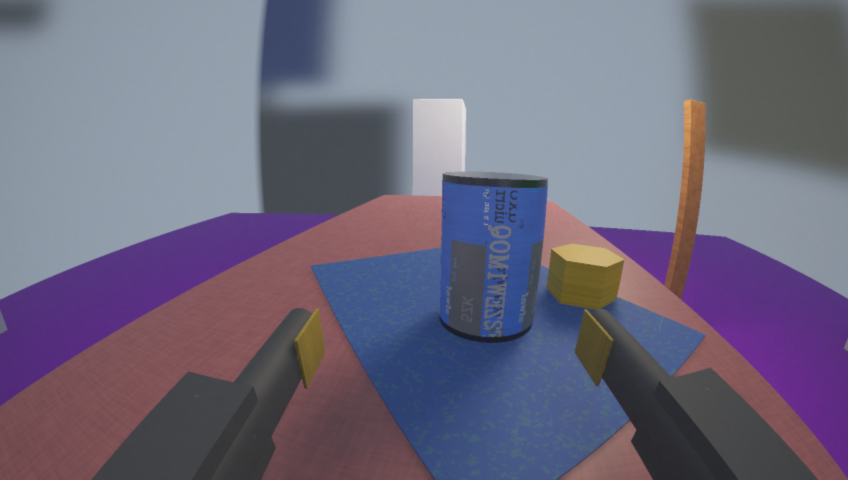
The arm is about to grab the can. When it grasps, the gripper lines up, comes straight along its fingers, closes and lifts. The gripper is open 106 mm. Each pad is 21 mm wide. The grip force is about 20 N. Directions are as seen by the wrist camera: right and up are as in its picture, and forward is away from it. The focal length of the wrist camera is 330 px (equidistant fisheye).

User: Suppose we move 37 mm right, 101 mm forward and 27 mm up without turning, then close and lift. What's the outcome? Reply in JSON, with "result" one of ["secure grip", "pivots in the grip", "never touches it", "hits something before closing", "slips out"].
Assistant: {"result": "secure grip"}

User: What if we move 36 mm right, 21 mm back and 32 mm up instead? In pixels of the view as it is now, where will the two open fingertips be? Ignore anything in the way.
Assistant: (409, 255) and (679, 255)

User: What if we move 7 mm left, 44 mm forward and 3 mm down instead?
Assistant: (334, 314) and (531, 317)

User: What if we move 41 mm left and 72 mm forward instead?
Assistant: (294, 297) and (462, 303)

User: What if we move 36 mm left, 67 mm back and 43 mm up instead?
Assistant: (121, 217) and (575, 216)

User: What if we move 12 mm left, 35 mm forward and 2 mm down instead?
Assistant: (321, 316) and (528, 320)

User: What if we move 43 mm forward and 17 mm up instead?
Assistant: (345, 277) and (545, 279)

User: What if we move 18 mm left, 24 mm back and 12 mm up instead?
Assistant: (254, 311) and (566, 318)
